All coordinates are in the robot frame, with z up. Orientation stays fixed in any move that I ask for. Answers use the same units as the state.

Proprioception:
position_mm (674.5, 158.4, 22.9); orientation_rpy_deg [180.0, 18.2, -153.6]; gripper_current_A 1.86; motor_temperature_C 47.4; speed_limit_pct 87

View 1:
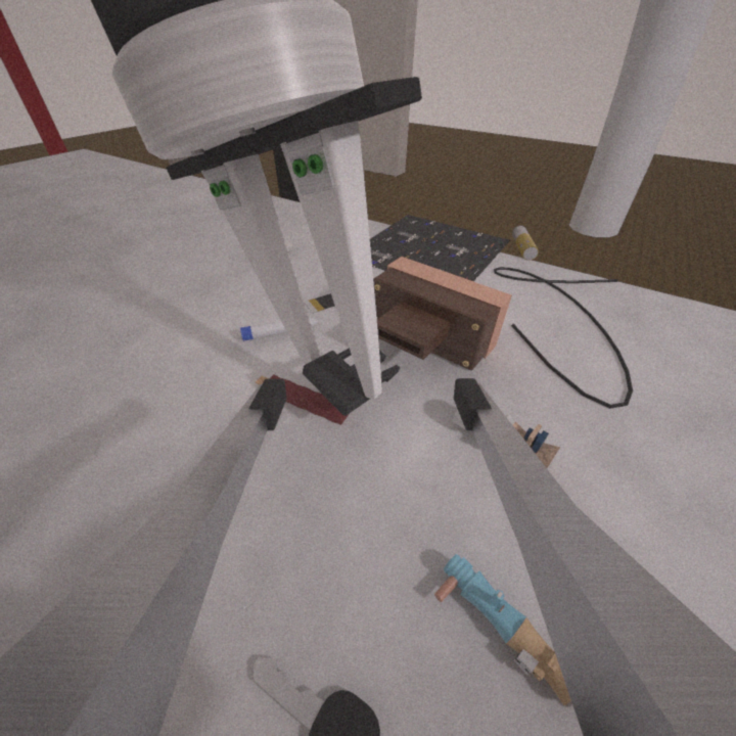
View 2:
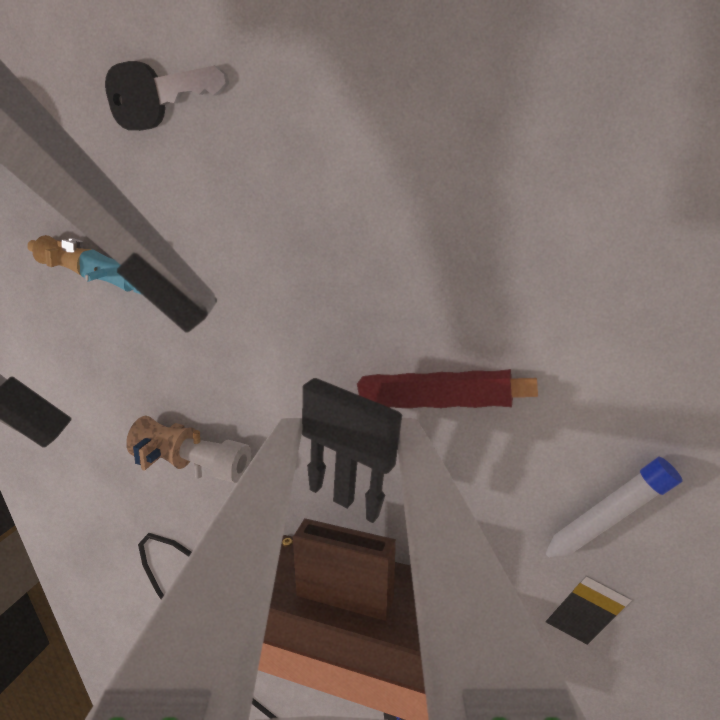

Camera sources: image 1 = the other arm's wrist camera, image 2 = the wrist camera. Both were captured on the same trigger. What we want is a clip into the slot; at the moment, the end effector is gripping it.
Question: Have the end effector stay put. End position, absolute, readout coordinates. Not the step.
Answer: (674.5, 158.4, 22.9)
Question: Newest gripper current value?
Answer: 1.86 A
